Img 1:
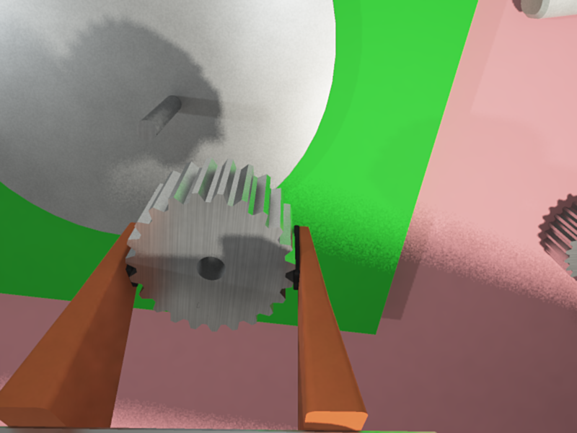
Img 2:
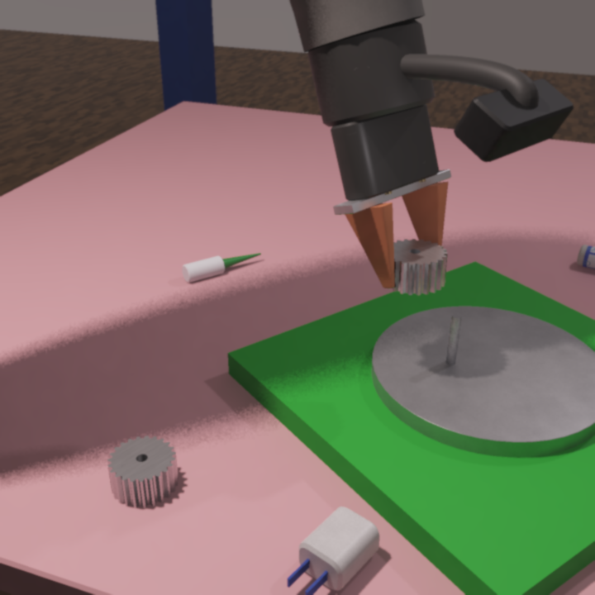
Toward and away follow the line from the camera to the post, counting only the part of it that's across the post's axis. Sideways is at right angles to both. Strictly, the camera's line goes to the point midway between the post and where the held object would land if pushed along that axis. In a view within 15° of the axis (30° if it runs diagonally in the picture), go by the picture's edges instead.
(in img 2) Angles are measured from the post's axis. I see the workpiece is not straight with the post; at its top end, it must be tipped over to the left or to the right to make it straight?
It must be tipped to the right.
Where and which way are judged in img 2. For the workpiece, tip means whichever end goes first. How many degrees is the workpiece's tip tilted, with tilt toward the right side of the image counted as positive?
2°
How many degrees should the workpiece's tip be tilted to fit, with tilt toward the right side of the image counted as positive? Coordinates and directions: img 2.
-2°
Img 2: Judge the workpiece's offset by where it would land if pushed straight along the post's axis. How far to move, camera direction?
12.1 mm away from the camera.
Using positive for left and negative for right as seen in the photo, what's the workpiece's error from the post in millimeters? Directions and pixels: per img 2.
+32.4 mm
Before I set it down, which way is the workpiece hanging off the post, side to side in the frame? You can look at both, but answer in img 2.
Left
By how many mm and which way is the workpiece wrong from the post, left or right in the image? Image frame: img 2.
32.4 mm left
